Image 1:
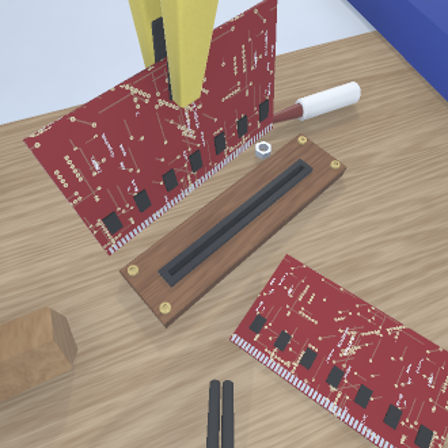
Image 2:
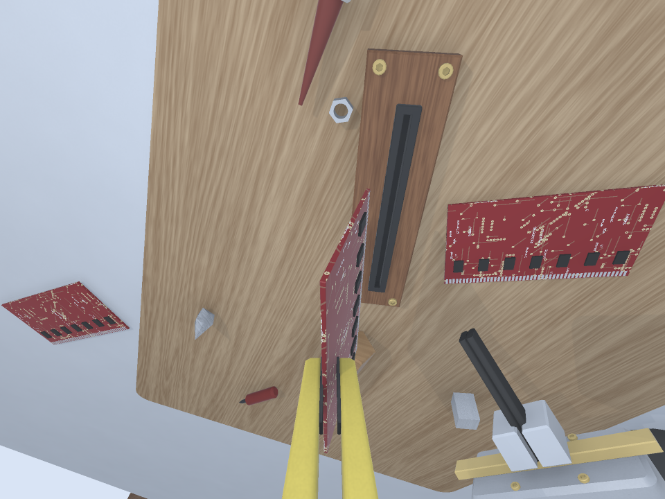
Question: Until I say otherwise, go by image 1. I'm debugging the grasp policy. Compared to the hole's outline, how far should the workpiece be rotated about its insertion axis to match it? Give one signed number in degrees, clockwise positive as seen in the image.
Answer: 2°
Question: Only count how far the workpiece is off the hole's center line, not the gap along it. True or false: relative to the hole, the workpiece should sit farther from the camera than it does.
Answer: True
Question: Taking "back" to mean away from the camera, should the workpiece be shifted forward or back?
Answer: back
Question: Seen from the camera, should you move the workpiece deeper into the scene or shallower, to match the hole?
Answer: Deeper
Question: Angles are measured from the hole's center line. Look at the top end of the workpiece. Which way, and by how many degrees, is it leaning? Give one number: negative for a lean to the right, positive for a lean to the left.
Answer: +7°
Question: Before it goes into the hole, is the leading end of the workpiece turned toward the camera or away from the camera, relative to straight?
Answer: toward
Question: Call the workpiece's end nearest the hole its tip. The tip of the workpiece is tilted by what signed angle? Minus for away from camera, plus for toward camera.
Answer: +7°
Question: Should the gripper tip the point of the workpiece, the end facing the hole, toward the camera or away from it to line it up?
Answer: Away from it
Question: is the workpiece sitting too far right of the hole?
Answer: no
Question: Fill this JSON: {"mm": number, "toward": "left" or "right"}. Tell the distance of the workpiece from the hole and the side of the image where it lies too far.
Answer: {"mm": 22, "toward": "left"}
